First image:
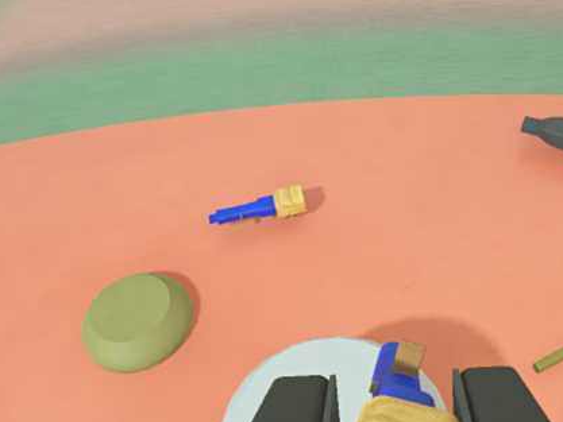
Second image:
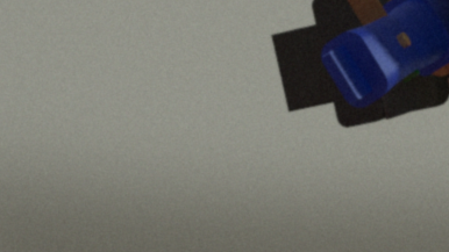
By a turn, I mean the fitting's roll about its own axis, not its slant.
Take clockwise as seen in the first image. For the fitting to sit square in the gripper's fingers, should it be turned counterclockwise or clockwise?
Counterclockwise
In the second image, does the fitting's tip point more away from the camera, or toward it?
Toward
